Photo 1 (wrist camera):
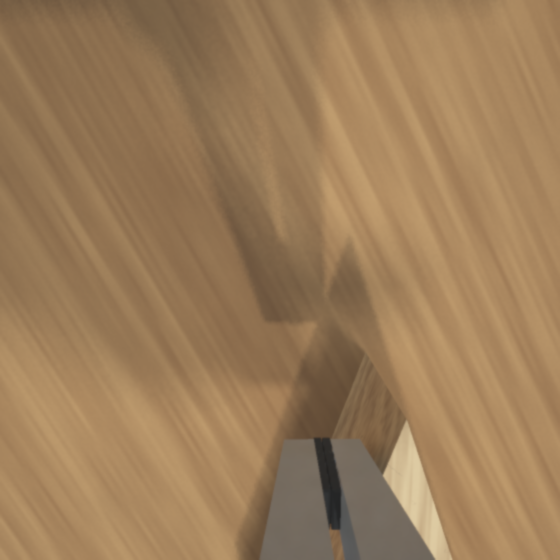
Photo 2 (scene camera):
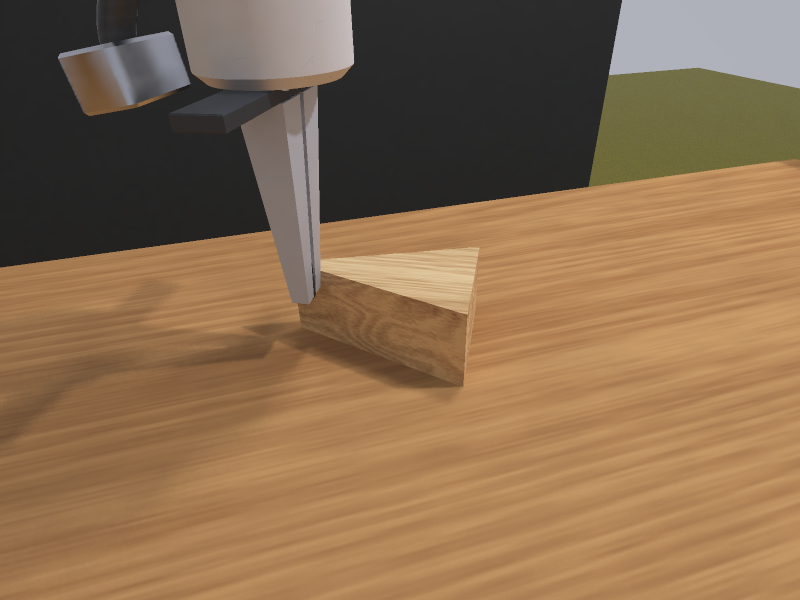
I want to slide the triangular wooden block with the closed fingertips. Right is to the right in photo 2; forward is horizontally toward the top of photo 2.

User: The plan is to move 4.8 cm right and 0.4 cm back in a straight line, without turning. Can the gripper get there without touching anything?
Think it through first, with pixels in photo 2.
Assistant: Path of the gripper's tip: (307, 296) to (398, 299)
Height above the table: 3.3 cm to 3.3 cm
After 0.1 cm, a finger hits the triangular wooden block at (323, 271).
Answer: No
